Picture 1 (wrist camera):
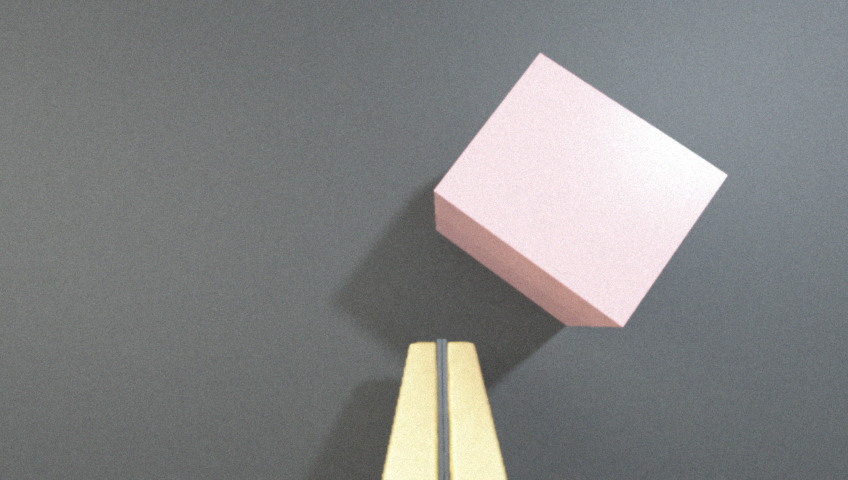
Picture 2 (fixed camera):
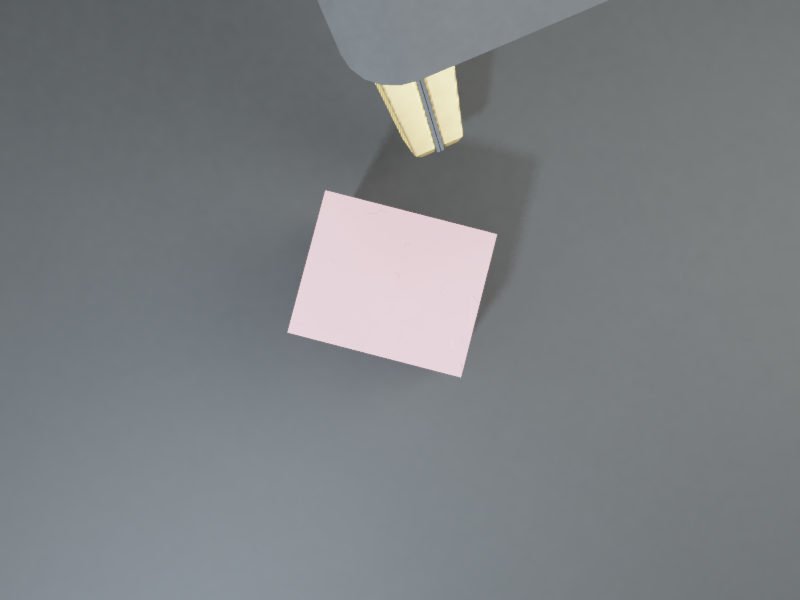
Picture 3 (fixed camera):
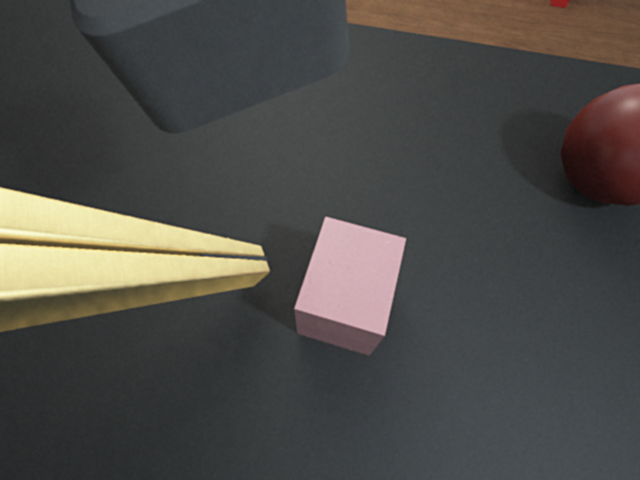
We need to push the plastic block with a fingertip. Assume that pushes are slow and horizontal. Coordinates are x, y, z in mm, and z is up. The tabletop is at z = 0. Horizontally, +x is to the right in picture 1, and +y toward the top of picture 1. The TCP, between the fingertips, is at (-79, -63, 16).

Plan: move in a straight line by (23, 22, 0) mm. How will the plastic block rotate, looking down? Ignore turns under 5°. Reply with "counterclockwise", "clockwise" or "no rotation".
counterclockwise

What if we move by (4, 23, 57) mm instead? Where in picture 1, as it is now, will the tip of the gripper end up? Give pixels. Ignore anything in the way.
(476, 204)

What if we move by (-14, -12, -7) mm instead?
(383, 406)
